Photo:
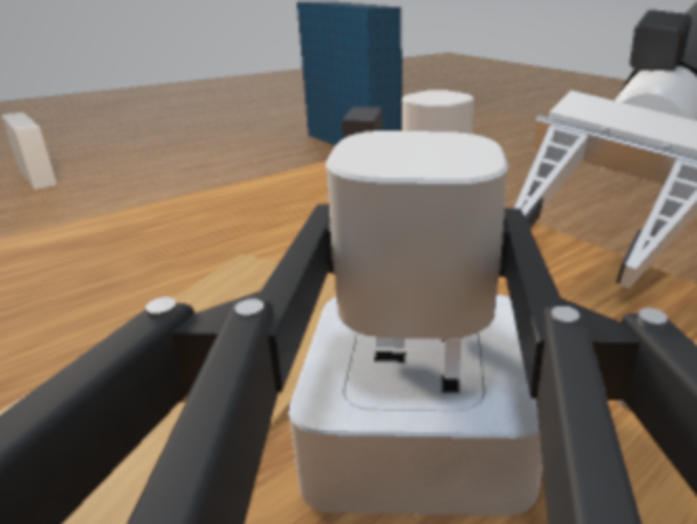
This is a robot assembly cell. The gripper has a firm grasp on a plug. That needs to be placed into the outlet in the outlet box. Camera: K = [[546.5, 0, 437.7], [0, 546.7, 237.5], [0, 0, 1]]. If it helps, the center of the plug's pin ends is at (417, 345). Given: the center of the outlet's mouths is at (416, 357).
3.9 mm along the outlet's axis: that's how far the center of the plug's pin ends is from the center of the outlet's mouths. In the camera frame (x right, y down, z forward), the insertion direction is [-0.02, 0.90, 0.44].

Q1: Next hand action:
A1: It's lined up and straight, so push it straight in.
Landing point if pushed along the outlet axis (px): (417, 356)
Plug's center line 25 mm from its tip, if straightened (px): (417, 267)
